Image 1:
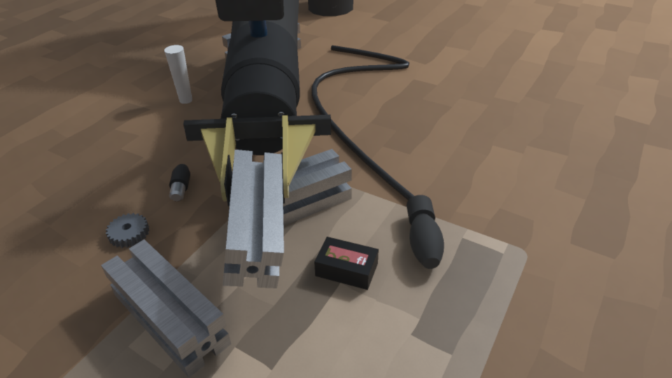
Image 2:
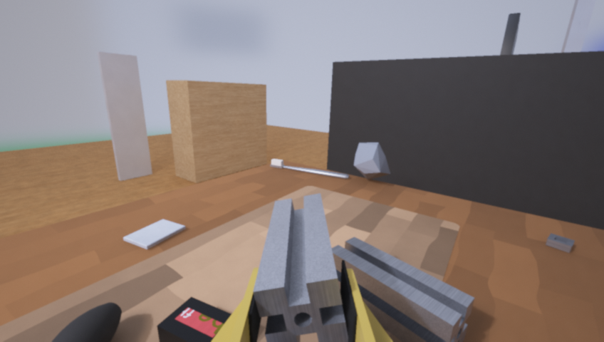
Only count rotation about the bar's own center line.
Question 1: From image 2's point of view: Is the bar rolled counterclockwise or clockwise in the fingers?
Counterclockwise
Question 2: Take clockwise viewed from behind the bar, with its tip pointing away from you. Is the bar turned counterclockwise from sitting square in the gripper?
Yes
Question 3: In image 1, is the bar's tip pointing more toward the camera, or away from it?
Toward
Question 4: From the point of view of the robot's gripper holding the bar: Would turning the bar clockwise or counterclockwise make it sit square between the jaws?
Clockwise
